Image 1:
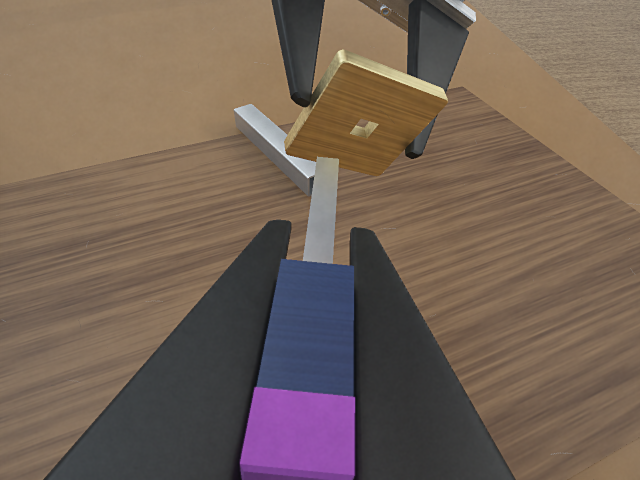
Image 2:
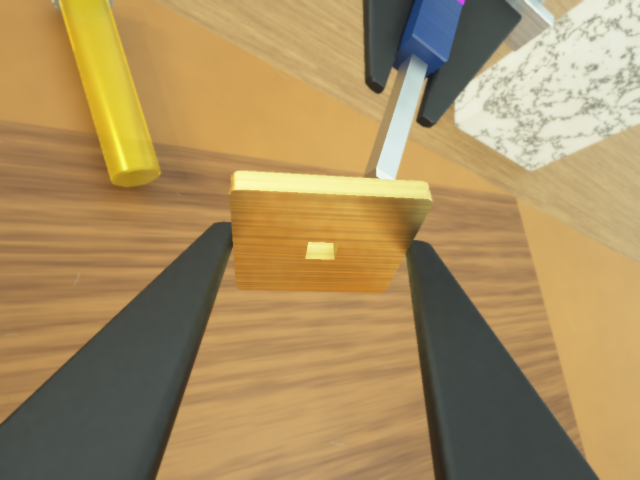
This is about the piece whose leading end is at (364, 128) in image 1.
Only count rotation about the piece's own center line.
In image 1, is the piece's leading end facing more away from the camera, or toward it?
toward

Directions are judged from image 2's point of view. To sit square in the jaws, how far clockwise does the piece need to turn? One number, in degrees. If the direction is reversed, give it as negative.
-4

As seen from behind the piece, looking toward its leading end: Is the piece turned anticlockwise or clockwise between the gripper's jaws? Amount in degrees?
clockwise, 4°

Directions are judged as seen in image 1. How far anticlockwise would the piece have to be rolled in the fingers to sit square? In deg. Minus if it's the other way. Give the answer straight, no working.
-4

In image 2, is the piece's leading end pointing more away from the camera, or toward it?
away

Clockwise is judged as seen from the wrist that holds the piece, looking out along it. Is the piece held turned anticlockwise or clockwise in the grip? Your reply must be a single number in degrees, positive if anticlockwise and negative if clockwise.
-4
